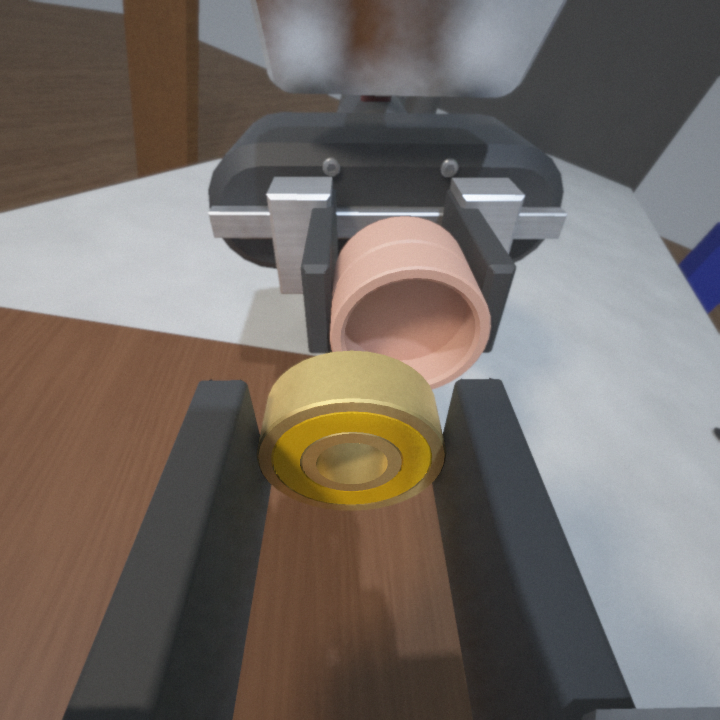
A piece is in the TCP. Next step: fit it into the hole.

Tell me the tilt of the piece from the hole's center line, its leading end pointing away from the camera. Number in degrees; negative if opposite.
0
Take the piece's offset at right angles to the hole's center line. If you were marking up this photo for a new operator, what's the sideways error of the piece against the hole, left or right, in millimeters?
Left, 11.0 mm
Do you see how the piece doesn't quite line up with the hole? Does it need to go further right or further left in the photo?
It needs to go further right.
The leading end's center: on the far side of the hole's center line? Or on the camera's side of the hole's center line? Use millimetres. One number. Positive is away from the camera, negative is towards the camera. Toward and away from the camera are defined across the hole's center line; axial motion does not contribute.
-4.8
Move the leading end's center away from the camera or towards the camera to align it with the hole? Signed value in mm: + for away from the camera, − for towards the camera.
+4.8
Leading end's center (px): (351, 414)
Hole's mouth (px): (409, 339)
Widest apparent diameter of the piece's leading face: 169 px
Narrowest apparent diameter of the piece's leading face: 112 px
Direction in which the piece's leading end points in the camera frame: [-0.02, -0.66, 0.75]
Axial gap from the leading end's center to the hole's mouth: 22.3 mm
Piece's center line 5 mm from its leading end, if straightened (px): (351, 442)
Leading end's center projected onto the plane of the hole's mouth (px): (351, 325)
